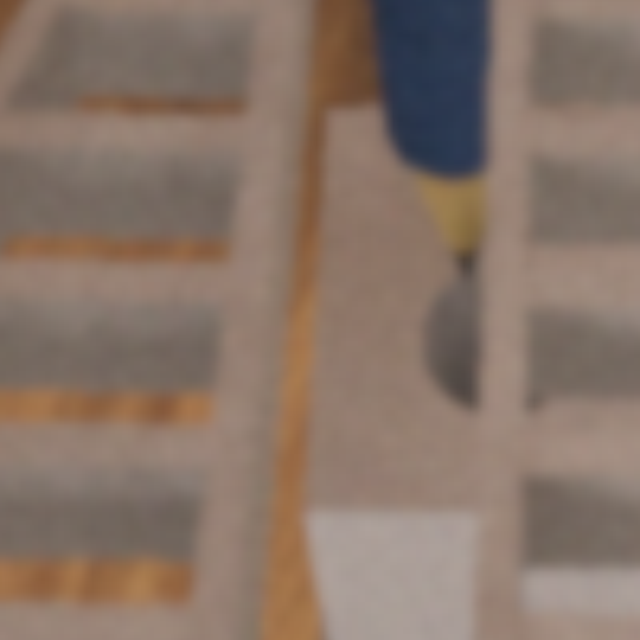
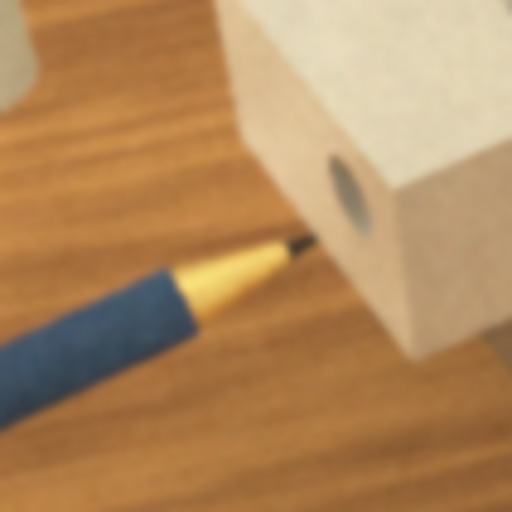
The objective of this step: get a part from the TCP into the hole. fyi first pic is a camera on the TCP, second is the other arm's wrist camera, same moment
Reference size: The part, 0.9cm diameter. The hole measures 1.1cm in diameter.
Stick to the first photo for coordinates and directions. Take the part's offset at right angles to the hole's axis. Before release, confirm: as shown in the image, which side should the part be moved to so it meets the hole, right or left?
Right

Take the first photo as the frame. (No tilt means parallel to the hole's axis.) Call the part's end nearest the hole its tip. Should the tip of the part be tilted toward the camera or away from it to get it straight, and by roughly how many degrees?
Away from the camera, 2°

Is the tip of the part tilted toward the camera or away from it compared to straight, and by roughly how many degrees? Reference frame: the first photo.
Toward the camera, 2°

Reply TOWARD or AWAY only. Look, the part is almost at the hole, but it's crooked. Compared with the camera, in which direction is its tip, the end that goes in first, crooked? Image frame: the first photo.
TOWARD

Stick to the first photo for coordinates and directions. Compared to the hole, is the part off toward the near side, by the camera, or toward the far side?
Toward the far side, 2.0 mm.

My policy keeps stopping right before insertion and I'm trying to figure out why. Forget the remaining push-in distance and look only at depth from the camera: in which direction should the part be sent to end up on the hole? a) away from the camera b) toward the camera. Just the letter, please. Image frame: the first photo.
b

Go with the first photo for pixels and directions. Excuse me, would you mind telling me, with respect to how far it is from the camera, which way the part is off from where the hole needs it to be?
Too far from the camera
